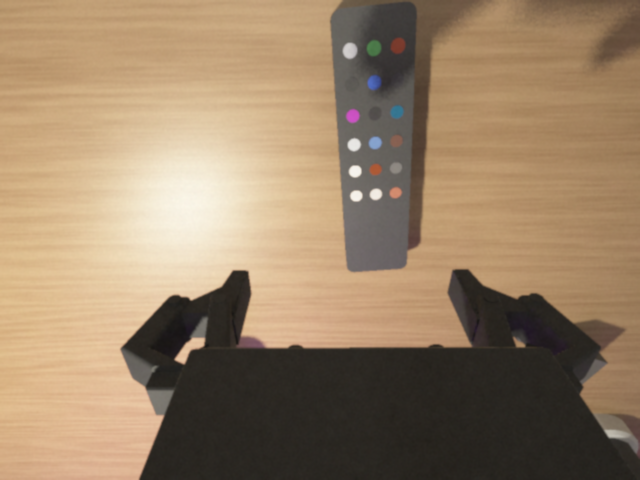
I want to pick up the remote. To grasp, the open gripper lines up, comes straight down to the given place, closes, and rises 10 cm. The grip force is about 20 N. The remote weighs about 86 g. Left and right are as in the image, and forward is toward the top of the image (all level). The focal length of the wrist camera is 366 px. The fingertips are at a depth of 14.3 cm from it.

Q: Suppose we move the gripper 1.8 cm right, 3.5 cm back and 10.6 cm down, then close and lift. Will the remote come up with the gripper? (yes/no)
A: yes

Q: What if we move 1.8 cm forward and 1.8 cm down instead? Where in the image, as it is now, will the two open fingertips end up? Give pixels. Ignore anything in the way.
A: [253, 219] and [444, 217]

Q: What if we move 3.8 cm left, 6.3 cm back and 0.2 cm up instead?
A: [182, 389] and [345, 388]

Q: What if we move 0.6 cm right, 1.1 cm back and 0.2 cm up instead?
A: [266, 306] and [460, 306]

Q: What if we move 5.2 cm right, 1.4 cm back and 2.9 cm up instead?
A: [391, 366] and [619, 365]

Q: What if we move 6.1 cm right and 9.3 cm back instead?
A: [384, 423] and [533, 423]

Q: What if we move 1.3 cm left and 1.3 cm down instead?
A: [226, 262] and [410, 261]

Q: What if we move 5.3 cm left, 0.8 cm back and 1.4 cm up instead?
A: [104, 323] and [314, 322]

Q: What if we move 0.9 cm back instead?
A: [252, 300] and [445, 299]
